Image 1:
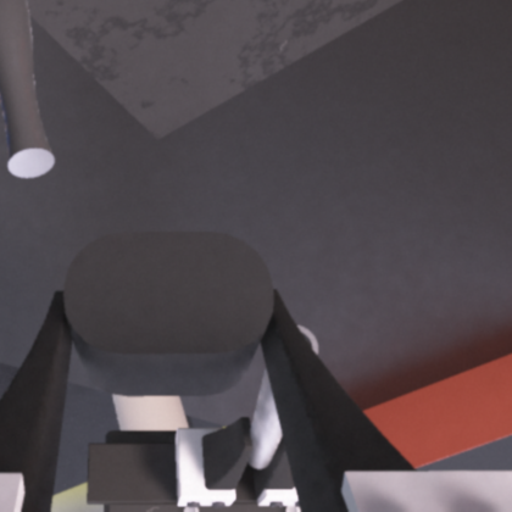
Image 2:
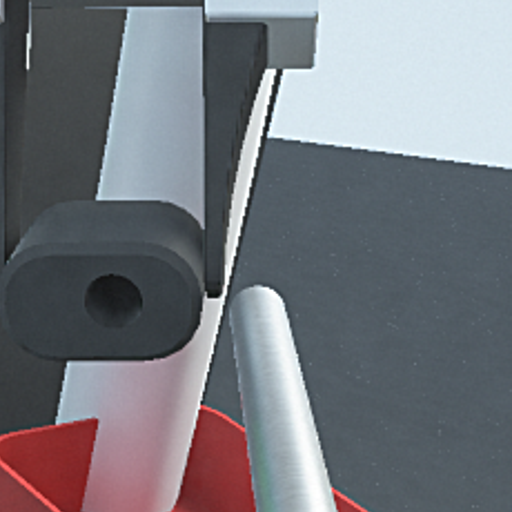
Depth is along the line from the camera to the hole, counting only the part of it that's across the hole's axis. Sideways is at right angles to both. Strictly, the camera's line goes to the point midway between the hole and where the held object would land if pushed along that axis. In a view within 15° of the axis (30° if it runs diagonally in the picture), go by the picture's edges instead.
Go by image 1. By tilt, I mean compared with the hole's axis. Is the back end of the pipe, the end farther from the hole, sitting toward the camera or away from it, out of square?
Away from it
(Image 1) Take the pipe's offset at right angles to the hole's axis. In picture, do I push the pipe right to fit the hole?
No
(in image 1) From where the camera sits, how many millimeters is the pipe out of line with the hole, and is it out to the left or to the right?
18.4 mm, to the right
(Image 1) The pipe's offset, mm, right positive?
18.4 mm
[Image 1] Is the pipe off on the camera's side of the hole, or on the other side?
the other side
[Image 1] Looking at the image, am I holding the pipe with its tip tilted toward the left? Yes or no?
Yes
